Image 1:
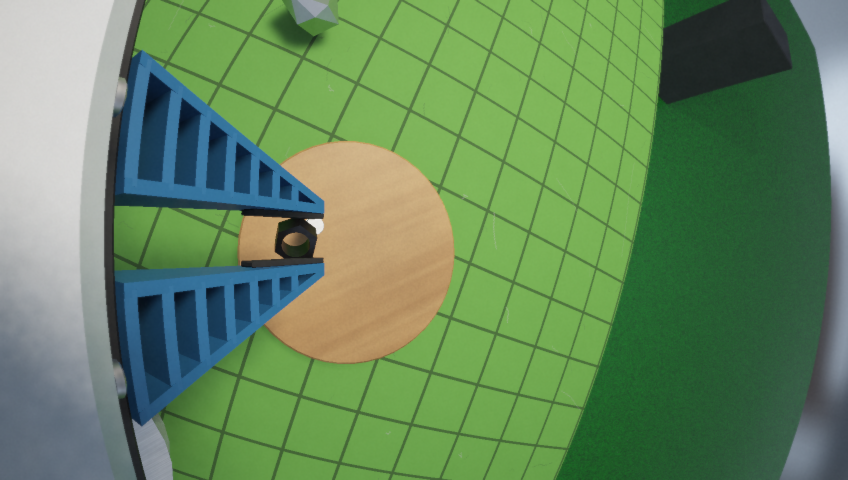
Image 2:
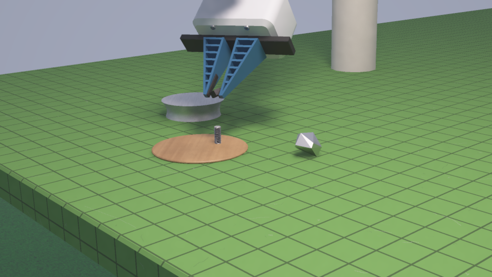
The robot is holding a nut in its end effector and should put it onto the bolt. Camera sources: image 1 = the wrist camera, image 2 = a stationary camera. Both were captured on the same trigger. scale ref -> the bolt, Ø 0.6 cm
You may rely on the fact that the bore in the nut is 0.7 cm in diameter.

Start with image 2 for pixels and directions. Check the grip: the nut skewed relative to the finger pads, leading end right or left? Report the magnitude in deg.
Can't tell exactly from this view: somewhere between 6 degrees left and 39 degrees right. I'd look again from closer, or from another side.

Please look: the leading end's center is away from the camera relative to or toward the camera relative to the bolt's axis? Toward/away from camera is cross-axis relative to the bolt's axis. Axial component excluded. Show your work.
Leading end at (217, 95), bolt at (217, 126)
Gap along the axis ≈ 25.2 mm
Pushed straight on, it lands at (218, 123)
Its miss has a component of 2.7 px away from the camera
Scale that way ≈ 0.29 px/mm
Offset = 2.7 / 0.29 = 9.3 mm
Final answer: away

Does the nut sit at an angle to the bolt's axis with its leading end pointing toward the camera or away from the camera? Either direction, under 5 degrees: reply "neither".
toward

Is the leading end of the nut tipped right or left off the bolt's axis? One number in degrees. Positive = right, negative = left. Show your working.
Leading end at (217, 95)
10 mm back along its center line: (212, 85)
If it were straight, that would be at (217, 84)
The difference has a component of 5.2 px left
At about 1.16 px/mm, that's 5.2 / 1.16 = 4.5 mm
Its rear end leans asin(4.5 / 10) = 27° that way, so its leading end points right
Final answer: 27
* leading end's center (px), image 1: (295, 234)
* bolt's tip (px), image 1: (315, 225)
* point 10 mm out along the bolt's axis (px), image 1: (319, 223)
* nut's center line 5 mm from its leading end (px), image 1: (295, 244)
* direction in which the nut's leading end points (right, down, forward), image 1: [-0.30, -0.52, 0.80]
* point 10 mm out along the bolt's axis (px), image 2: (217, 115)
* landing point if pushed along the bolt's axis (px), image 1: (288, 236)
